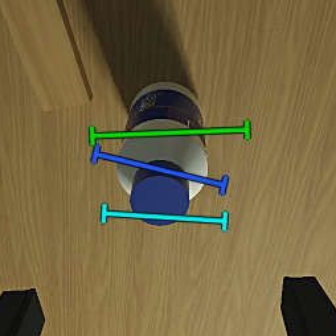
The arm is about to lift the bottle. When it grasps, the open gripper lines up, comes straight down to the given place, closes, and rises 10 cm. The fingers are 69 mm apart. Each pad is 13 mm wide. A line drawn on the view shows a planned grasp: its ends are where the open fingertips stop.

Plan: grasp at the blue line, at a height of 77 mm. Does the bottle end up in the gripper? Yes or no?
Yes
